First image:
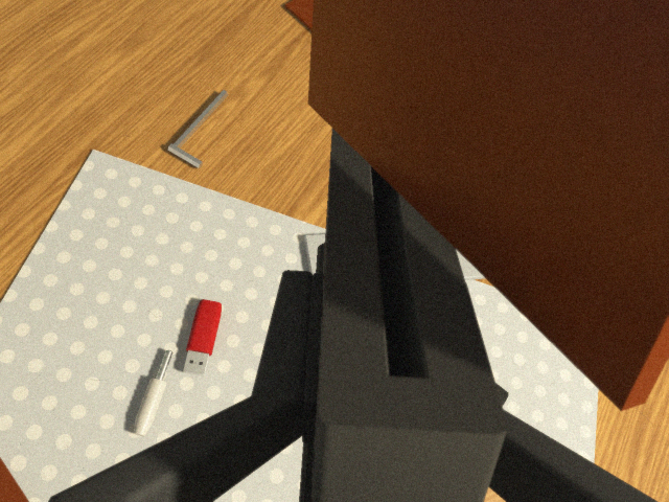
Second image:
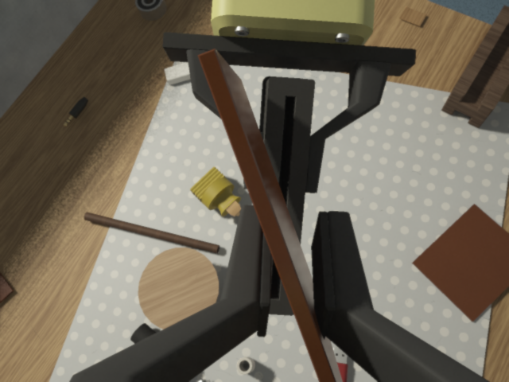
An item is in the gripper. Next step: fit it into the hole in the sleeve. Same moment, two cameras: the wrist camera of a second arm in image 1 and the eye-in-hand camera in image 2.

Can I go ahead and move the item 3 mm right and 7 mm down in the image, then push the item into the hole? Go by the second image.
No. Roll the item 23.6° clockwise, as seen from its tail end. Then make that move, and slide it straight in.
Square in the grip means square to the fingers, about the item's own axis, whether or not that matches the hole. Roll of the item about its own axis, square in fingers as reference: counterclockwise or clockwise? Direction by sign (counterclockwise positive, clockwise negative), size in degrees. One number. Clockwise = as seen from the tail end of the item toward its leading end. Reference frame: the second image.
23.6
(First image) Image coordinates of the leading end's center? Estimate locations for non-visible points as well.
(416, 202)
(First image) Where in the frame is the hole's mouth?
(384, 190)
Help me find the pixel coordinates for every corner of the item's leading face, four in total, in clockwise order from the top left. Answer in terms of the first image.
(308, 106), (323, 105), (639, 401), (615, 408)
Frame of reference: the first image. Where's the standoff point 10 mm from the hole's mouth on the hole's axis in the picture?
(393, 116)
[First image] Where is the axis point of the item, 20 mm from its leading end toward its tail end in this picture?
(446, 29)
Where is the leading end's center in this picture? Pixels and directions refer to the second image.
(274, 183)
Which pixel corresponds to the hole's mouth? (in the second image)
(282, 202)
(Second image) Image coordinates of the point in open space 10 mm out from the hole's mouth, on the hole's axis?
(284, 210)
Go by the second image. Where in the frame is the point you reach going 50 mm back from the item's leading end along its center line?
(281, 224)
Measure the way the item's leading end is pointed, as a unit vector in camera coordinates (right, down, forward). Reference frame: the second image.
[0.01, -0.19, 0.98]
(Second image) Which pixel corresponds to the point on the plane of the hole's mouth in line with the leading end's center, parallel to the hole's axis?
(274, 181)
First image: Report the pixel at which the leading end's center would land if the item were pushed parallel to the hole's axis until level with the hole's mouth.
(414, 216)
